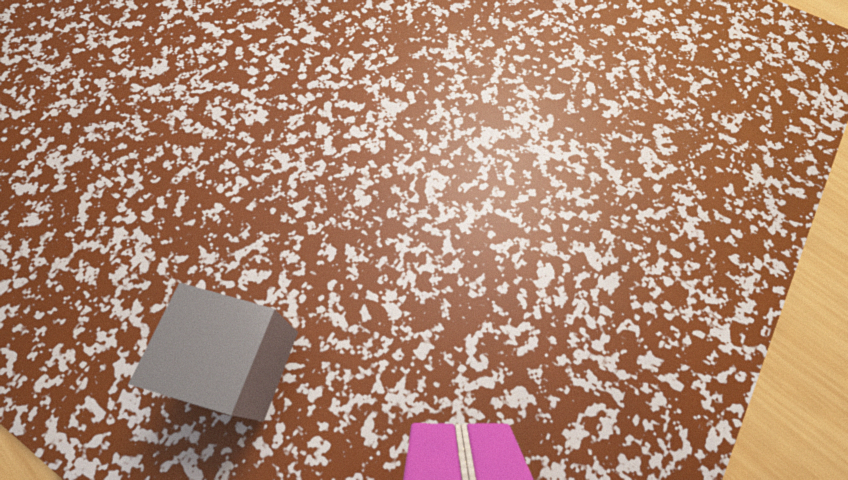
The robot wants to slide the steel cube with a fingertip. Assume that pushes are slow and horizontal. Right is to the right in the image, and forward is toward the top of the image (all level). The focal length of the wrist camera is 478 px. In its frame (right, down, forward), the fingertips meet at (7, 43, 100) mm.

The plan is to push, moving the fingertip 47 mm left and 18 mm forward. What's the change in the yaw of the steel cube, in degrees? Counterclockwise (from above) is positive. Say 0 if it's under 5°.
0

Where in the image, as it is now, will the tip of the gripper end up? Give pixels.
(245, 361)

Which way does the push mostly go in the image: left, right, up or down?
left

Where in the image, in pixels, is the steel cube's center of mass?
(223, 354)
